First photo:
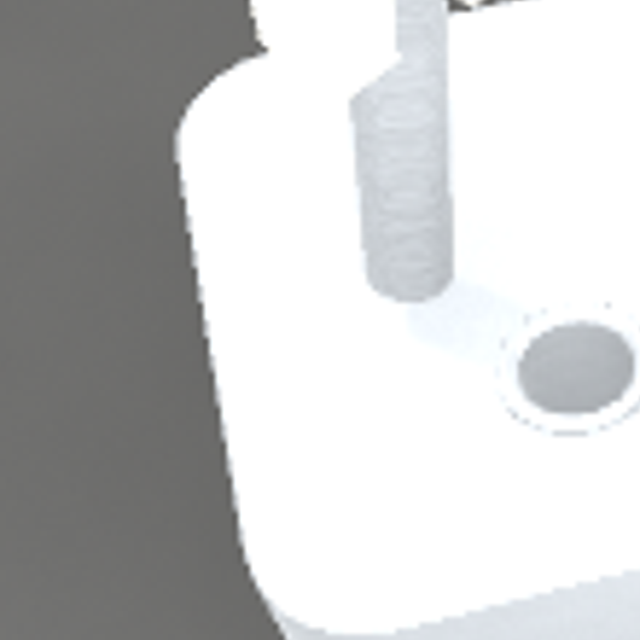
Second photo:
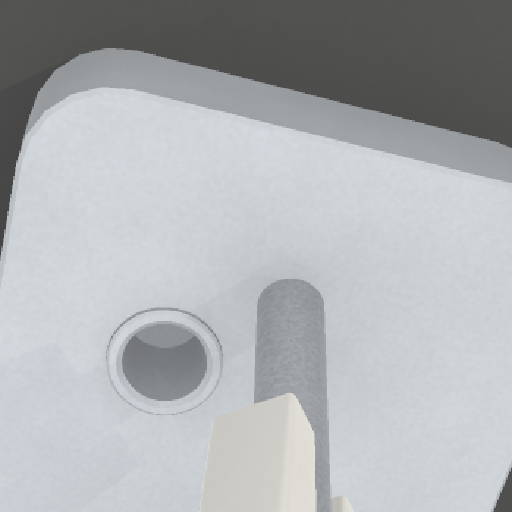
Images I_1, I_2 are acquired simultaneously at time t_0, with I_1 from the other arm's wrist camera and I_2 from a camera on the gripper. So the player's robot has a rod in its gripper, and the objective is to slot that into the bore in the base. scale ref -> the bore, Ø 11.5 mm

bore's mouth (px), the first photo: (575, 363)
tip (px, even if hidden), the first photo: (409, 276)
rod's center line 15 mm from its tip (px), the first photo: (403, 174)
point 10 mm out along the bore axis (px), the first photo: (560, 299)
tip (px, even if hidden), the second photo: (290, 302)
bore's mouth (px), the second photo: (164, 365)
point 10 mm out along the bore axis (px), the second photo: (164, 399)
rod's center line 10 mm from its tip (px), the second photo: (290, 345)
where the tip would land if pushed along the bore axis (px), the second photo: (289, 296)
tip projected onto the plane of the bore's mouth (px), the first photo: (413, 288)

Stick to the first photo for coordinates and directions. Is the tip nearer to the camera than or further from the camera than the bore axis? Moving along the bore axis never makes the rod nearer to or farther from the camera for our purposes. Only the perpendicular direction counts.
further

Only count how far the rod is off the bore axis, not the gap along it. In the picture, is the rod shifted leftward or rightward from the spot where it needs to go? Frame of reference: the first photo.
It's shifted leftward.

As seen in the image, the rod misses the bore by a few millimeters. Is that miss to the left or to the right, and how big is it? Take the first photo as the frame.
To the left, 13.3 mm
